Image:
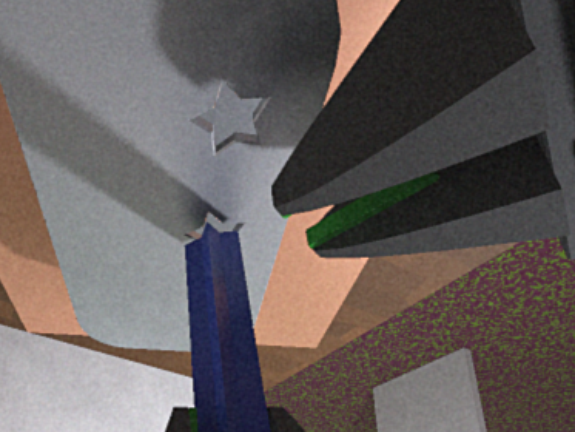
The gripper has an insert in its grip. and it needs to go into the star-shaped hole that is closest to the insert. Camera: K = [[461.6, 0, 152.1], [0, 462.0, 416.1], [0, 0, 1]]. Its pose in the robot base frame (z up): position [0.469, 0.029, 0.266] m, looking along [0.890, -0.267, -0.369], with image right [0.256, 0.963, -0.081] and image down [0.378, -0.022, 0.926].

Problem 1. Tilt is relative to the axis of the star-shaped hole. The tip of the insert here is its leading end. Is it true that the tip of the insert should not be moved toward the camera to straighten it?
No
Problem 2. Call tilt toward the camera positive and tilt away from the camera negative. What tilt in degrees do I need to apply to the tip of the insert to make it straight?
+11°
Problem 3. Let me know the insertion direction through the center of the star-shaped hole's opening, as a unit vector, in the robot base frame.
[0.00, 0.00, -1.00]
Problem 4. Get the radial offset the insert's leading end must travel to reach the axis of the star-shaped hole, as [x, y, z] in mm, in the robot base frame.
[0.8, 0.8, 0.0]
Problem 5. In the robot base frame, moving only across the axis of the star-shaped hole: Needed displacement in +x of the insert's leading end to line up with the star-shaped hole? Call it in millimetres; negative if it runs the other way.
1
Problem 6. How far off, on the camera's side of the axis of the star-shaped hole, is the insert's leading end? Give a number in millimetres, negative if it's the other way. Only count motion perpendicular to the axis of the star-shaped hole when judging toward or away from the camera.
1
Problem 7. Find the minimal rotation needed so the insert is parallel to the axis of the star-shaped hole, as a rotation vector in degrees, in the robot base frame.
[7, 9, 0]
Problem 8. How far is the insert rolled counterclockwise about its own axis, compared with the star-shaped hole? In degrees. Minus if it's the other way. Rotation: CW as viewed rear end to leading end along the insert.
-1
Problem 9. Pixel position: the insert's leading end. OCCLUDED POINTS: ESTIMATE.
(212, 245)
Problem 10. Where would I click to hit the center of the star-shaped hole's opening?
(216, 236)
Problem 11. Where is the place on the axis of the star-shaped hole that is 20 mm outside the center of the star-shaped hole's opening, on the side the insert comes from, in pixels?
(214, 289)
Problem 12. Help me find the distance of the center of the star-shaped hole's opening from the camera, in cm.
15.6 cm
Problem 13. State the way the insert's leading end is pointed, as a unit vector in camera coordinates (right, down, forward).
[0.00, -0.84, 0.54]
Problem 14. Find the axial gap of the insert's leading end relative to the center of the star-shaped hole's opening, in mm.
4 mm
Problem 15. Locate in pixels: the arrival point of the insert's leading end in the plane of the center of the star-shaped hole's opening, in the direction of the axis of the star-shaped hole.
(213, 234)
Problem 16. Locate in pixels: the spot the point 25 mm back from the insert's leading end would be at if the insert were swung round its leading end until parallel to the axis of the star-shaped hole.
(209, 313)
